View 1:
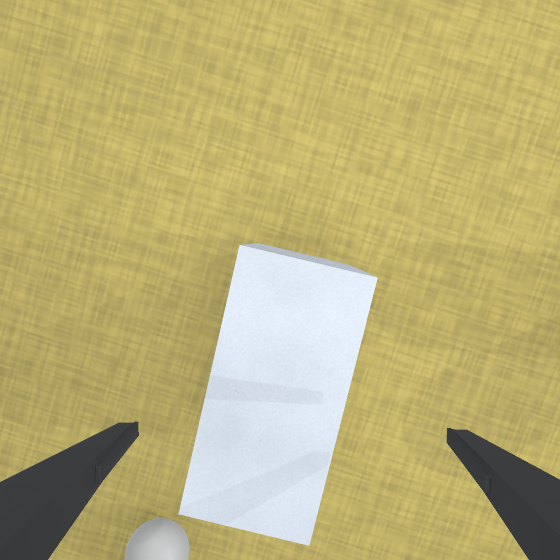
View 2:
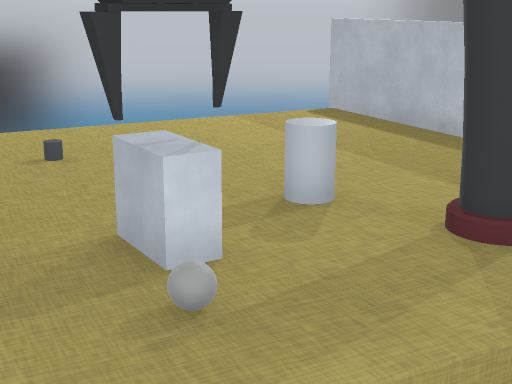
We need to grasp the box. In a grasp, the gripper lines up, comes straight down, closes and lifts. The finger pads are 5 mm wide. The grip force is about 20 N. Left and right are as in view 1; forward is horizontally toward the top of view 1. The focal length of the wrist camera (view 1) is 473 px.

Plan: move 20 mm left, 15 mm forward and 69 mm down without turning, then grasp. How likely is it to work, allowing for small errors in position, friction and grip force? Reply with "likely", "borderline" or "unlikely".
likely
